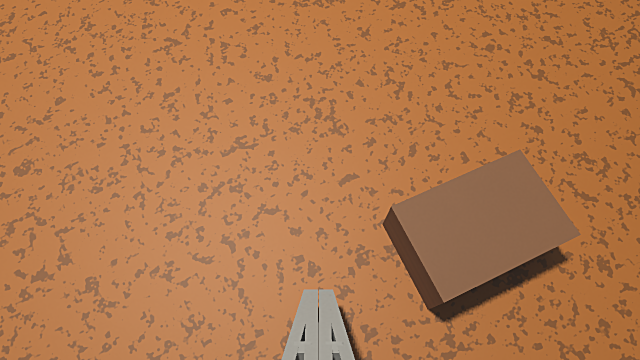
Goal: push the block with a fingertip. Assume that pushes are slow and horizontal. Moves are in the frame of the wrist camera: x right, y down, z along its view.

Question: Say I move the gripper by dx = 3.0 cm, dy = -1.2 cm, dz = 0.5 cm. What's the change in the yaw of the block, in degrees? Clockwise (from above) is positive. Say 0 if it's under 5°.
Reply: 0

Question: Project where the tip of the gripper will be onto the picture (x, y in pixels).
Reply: [421, 254]

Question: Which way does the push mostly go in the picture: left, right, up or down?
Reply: right

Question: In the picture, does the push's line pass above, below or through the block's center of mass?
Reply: Through it
